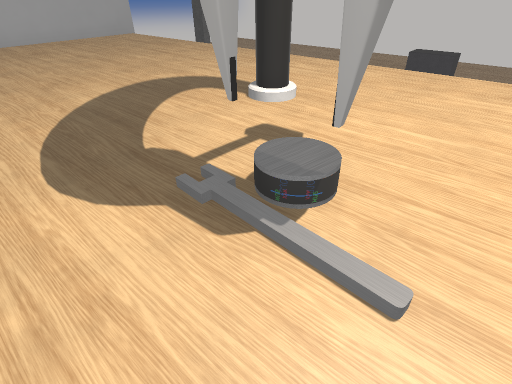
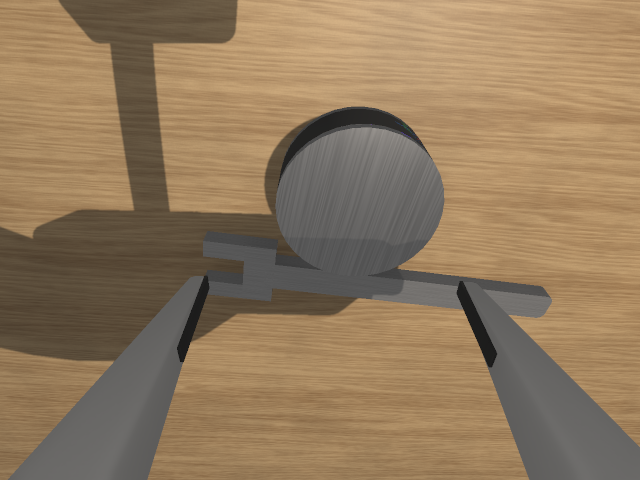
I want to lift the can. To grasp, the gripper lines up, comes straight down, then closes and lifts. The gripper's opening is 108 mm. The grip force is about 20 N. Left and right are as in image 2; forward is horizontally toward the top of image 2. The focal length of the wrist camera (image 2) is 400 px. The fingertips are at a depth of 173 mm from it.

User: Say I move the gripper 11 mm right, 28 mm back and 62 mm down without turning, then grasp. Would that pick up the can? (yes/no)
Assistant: no

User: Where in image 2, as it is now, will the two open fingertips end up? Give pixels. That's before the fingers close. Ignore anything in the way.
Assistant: (258, 251) and (437, 255)
